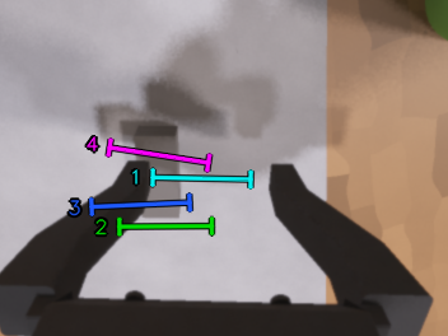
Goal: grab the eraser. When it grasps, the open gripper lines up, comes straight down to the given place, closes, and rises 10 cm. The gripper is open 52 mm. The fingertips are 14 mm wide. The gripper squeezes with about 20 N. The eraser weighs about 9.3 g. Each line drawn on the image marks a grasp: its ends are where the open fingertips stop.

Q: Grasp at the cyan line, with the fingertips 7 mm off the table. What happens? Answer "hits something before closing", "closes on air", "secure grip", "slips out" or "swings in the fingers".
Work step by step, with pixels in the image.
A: Open fingertips: (152, 177) and (250, 179)
Way in: a finger hits the eraser at (151, 192).
Answer: hits something before closing
